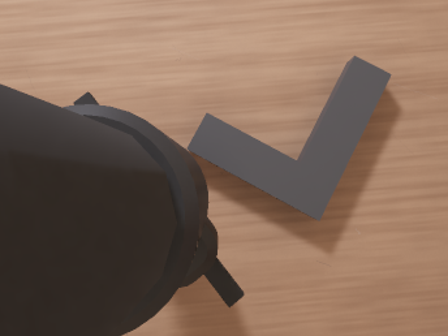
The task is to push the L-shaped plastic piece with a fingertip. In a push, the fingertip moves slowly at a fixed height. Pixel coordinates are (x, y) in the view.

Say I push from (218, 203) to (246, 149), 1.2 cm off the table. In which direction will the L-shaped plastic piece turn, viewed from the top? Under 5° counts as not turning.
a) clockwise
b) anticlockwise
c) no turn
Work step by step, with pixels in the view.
In the view, it goes mostly up.
The center of mass is at (298, 144).
The push's line passes left of the center of mass.
Pushing up, left of the center of mass, turns it clockwise.
Answer: a
